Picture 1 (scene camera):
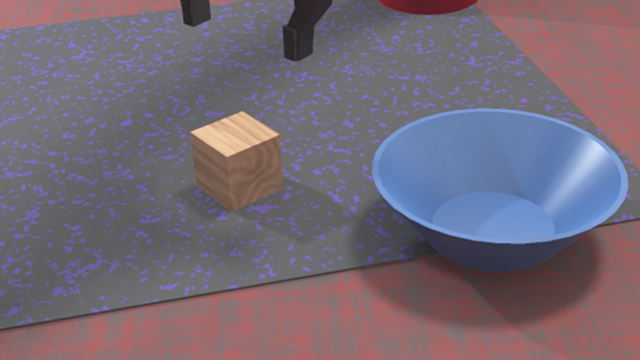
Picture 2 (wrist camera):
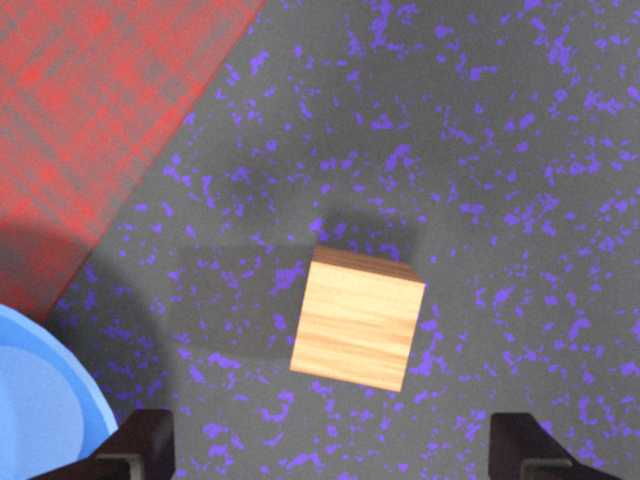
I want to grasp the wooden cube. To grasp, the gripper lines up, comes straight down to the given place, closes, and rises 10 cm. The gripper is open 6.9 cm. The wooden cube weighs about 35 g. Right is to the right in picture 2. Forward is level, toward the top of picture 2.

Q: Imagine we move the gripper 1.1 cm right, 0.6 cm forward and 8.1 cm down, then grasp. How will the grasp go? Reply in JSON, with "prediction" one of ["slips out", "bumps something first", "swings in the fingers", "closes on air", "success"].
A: {"prediction": "success"}

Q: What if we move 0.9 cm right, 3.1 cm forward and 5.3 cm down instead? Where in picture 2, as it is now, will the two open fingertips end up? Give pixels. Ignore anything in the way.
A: (251, 263) and (471, 264)

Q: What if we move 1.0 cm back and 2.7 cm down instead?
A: (206, 423) and (456, 426)

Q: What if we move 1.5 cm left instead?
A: (107, 440) and (419, 443)

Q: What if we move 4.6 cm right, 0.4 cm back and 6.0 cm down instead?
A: (364, 360) and (570, 361)

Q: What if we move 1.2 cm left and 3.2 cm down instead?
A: (168, 381) and (411, 383)

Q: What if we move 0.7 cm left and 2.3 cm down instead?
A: (177, 395) and (436, 397)

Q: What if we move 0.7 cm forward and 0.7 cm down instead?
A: (183, 396) and (480, 398)
